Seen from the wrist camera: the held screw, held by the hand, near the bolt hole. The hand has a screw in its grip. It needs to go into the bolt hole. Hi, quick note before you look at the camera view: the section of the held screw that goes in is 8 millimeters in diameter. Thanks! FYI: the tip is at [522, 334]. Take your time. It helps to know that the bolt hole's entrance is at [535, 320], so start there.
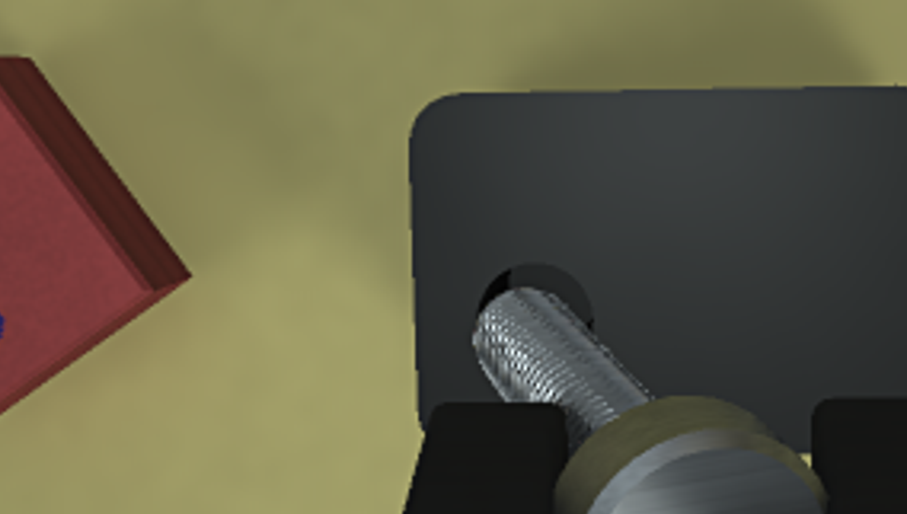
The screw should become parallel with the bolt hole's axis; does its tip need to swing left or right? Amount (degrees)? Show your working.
Tip at [522, 334]
30 mm back along its center line: [633, 471]
If it were straight, that would be at [477, 403]
The difference has a component of 153.7 px right
At about 16.49 px/mm, that's 153.7 / 16.49 = 9.3 mm
Its rear end leans asin(9.3 / 30) = 18° that way, so its tip points left
So: 18° right
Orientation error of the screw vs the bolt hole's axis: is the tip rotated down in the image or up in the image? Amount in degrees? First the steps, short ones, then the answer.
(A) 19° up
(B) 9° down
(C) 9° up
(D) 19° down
Tip at [522, 334]
30 mm back along its center line: [633, 471]
If it were straight, that would be at [477, 403]
The difference has a component of 74.1 px down in the image
At about 16.23 px/mm, that's 74.1 / 16.23 = 4.6 mm
Its rear end leans asin(4.6 / 30) = 9° that way, so its tip points up in the image
So: C
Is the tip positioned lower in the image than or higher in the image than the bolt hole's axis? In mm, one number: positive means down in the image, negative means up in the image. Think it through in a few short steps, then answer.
Tip at [522, 334], bolt hole at [535, 320]
Gap along the axis ≈ 8.2 mm
Pushed straight in, it lands at [531, 320]
Its miss has a component of 0.2 px up in the image
Scale that way ≈ 12.08 px/mm
Offset = 0.2 / 12.08 = 0.0 mm
So: 0.0
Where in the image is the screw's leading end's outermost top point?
[523, 286]
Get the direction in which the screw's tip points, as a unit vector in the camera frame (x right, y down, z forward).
[-0.32, -0.24, 0.91]
